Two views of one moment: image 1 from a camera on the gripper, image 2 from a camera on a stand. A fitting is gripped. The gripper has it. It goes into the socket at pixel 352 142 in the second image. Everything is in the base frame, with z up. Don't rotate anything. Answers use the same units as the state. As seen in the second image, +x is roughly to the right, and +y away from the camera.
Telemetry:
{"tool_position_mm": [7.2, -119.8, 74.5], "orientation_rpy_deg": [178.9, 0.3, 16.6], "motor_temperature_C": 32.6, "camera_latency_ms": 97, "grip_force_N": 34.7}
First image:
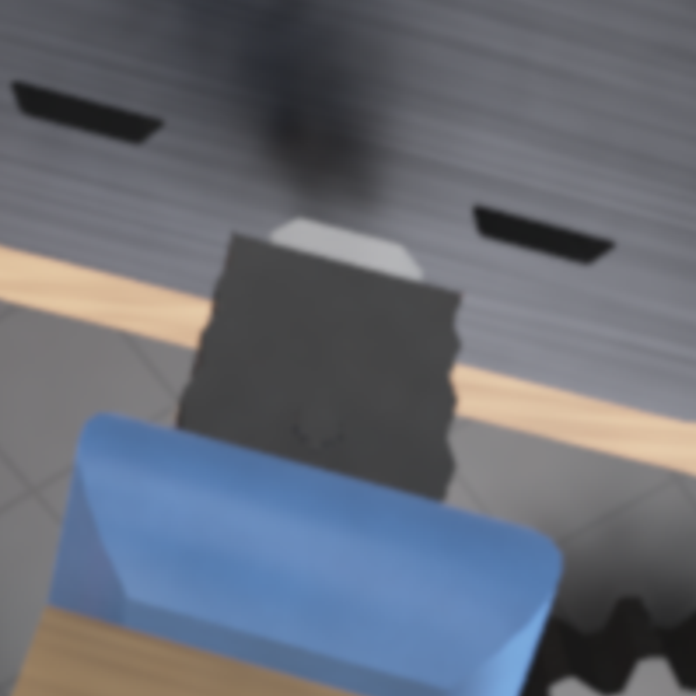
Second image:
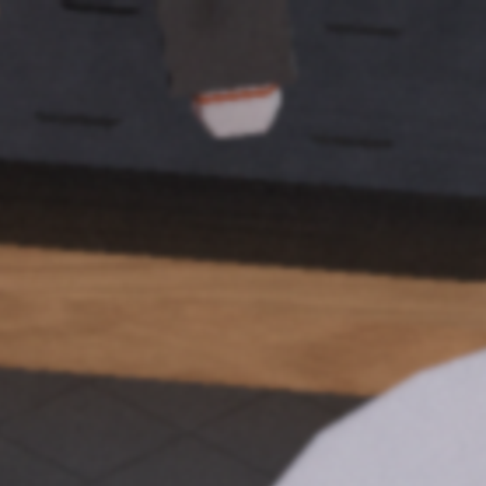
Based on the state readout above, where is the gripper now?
[7.2, -119.8, 74.5]
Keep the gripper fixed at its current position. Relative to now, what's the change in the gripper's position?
[0.0, 0.0, 0.0]
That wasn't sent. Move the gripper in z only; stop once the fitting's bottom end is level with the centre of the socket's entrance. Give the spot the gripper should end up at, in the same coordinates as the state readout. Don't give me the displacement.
[7.2, -119.8, 72.6]
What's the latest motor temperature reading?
32.6 C
